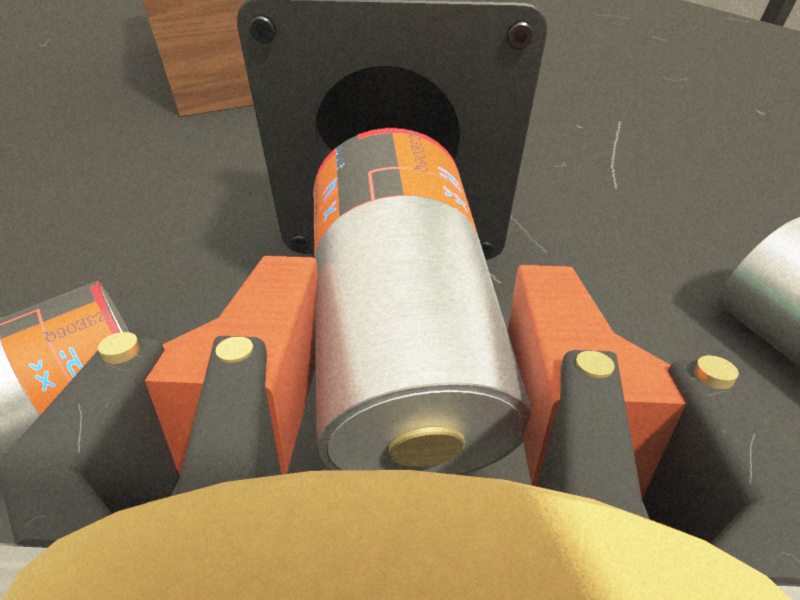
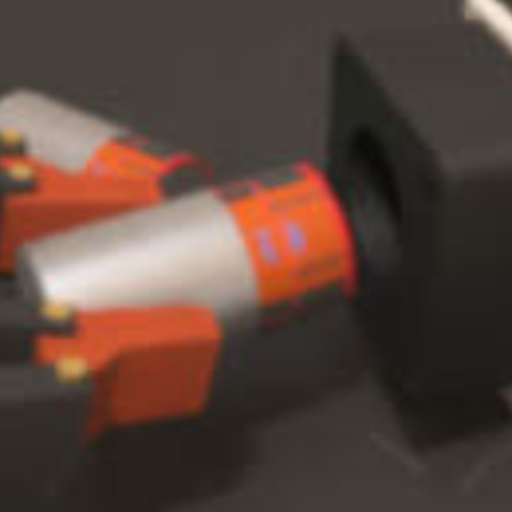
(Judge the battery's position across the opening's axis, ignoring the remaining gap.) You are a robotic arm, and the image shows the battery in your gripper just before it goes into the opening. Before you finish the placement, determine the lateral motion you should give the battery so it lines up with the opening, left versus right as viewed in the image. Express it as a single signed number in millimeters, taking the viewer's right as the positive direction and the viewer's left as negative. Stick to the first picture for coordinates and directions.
-1.5 mm

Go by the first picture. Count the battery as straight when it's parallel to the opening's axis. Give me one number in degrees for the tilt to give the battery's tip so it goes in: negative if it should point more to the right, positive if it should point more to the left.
-9°

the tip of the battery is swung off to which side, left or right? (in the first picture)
left

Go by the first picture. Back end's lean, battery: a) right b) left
a

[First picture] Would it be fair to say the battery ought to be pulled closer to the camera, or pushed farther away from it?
pulled

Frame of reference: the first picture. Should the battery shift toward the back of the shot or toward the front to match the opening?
Toward the front
